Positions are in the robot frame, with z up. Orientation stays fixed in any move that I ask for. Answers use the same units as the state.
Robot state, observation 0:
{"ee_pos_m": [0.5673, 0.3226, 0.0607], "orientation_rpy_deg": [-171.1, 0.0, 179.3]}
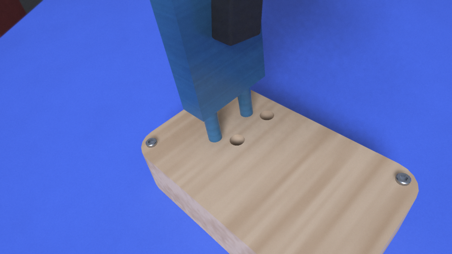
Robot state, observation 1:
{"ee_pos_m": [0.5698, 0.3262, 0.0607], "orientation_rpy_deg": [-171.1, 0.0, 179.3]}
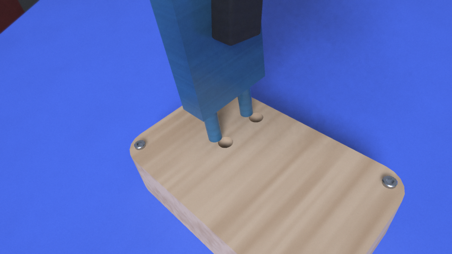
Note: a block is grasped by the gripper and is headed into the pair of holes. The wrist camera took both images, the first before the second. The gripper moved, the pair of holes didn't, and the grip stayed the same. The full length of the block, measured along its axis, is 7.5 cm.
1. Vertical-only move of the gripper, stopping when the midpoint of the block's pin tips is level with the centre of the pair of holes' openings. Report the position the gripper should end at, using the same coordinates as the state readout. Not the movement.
[0.5698, 0.3262, 0.0603]
